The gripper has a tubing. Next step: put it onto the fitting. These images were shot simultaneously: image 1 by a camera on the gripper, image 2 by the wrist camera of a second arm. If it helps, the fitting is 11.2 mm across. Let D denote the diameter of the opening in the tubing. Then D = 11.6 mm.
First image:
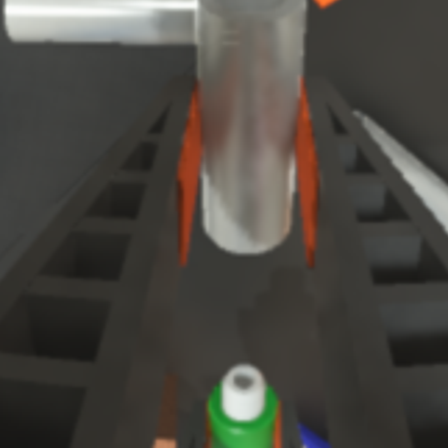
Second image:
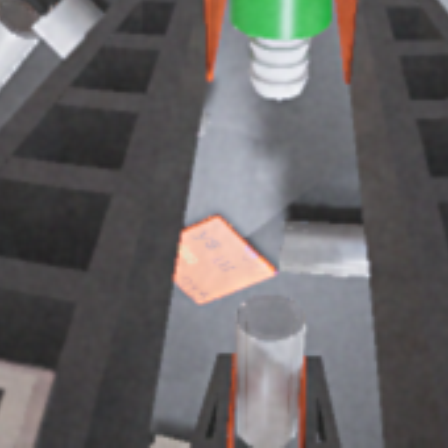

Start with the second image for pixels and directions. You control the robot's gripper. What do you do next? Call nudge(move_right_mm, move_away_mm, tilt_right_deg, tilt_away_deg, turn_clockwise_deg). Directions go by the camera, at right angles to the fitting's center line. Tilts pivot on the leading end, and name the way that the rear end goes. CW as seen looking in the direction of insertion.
nudge(0.0, 0.0, 0, 0, 0)
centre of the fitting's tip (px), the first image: (244, 379)
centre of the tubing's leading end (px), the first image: (247, 221)
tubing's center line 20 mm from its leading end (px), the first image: (248, 146)
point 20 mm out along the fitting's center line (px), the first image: (244, 341)
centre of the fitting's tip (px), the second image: (278, 86)
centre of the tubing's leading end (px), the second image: (270, 317)
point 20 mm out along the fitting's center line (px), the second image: (275, 170)
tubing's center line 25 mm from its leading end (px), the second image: (268, 376)
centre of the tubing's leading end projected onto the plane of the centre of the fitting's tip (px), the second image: (278, 86)
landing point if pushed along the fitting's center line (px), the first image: (244, 379)
